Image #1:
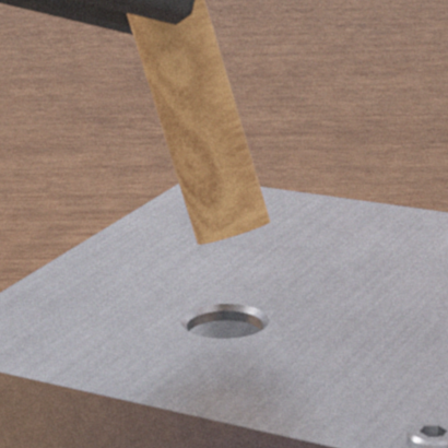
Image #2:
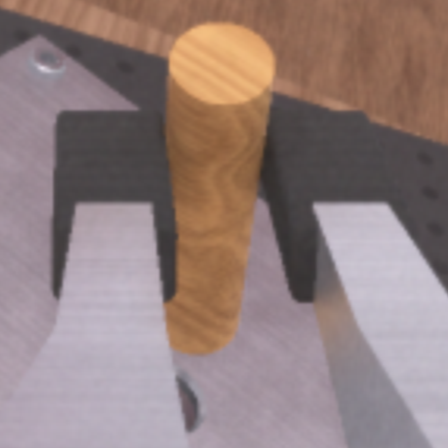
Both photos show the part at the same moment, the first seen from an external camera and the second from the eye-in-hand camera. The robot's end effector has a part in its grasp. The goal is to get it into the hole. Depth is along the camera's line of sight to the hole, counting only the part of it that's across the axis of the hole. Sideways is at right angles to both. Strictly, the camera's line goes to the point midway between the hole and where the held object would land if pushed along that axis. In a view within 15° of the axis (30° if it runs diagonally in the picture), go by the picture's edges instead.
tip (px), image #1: (233, 232)
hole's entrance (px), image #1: (224, 320)
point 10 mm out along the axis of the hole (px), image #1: (224, 252)
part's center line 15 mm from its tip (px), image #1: (201, 124)
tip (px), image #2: (195, 316)
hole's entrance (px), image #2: (160, 395)
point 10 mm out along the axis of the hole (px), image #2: (188, 340)
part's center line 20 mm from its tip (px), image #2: (205, 220)
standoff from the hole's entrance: 13 mm
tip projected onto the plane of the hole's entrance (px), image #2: (160, 387)
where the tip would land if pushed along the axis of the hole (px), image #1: (234, 320)

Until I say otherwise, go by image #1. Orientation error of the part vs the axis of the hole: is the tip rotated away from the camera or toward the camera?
toward

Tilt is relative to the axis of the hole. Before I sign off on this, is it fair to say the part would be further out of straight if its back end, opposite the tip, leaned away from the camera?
Yes

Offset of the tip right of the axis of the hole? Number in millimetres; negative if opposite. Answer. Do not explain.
1

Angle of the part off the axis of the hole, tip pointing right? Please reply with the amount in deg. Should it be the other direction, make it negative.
16.2

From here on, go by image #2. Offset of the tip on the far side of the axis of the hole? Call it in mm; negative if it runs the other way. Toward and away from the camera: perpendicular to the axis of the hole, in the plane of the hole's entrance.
1
